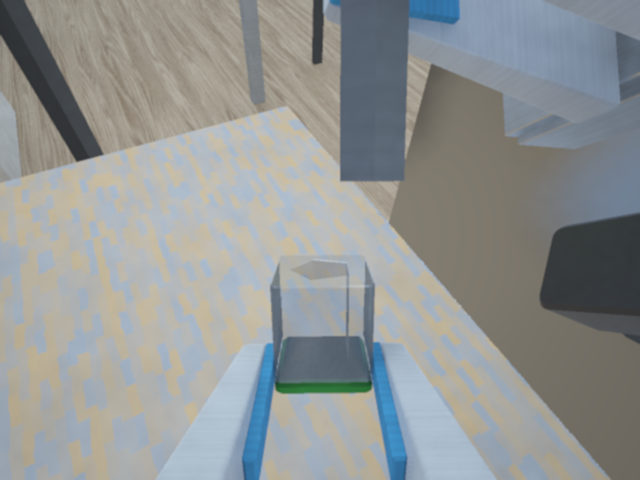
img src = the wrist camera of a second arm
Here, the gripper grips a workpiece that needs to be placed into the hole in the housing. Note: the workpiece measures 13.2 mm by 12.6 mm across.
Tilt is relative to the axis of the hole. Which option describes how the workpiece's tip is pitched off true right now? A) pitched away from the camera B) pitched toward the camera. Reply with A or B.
B
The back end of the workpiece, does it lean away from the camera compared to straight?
Yes
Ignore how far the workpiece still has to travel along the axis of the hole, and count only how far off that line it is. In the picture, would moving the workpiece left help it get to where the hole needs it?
Yes
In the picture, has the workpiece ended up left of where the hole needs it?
No
